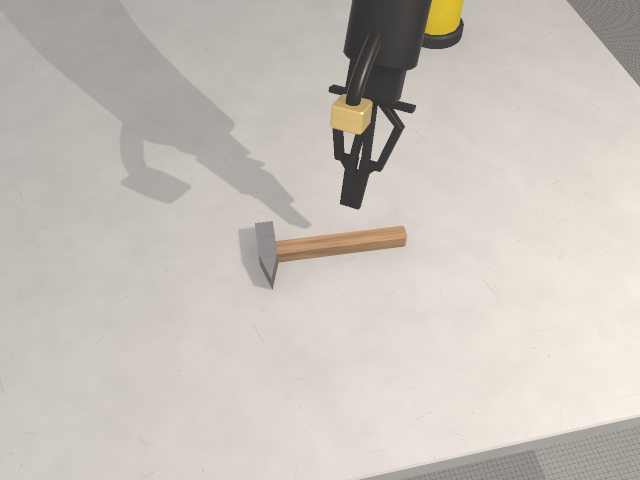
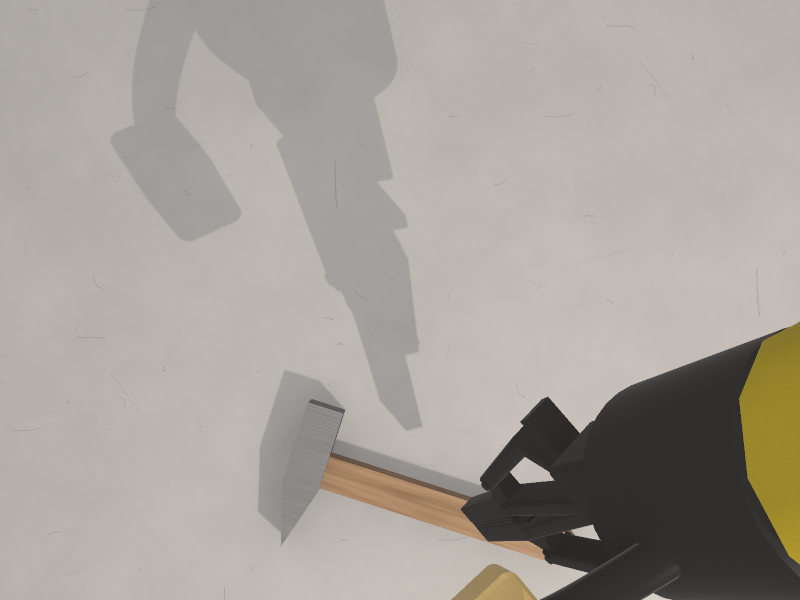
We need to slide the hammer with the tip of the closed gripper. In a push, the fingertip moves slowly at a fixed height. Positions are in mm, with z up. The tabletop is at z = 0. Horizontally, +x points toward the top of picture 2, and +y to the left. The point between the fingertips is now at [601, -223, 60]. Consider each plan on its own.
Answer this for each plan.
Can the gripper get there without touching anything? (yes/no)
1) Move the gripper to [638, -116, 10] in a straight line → no
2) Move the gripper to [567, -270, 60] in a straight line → yes
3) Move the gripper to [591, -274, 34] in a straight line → yes
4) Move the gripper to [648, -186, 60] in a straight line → yes
